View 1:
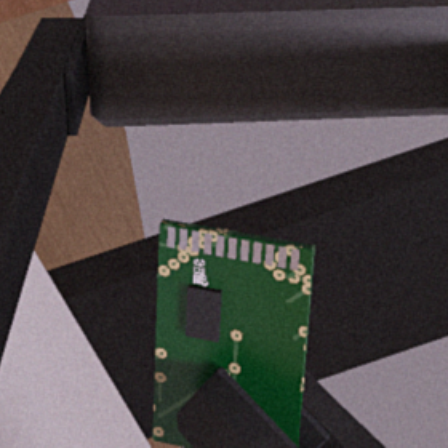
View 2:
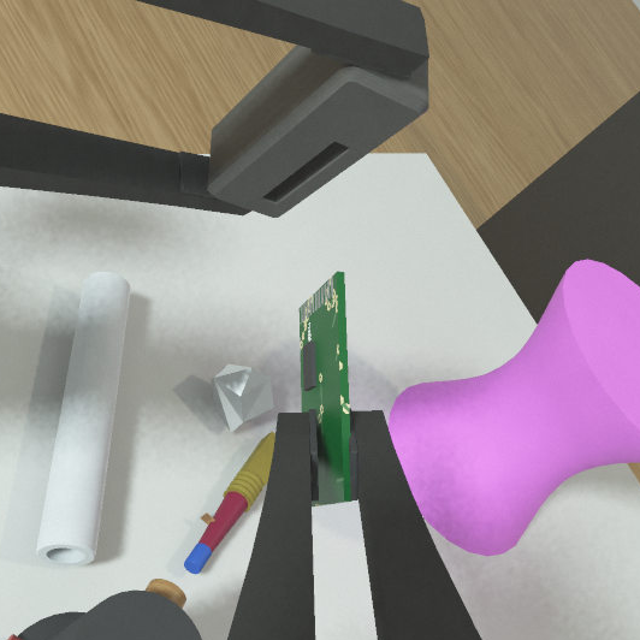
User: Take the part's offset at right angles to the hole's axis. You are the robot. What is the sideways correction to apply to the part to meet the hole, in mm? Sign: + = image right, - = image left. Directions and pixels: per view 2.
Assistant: -4.0 mm
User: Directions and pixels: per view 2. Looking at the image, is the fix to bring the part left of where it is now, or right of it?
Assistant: The fix is to bring it left.
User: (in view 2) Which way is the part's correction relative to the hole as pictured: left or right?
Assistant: Left
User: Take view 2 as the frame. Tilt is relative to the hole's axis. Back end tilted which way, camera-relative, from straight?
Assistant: Away from the camera.
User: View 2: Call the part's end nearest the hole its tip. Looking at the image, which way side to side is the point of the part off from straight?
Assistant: Left
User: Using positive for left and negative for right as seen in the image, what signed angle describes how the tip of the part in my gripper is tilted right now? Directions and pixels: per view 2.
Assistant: 3°
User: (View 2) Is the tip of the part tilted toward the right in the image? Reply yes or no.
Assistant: no
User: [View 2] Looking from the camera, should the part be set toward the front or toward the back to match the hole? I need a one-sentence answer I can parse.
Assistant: It should be set toward the front.
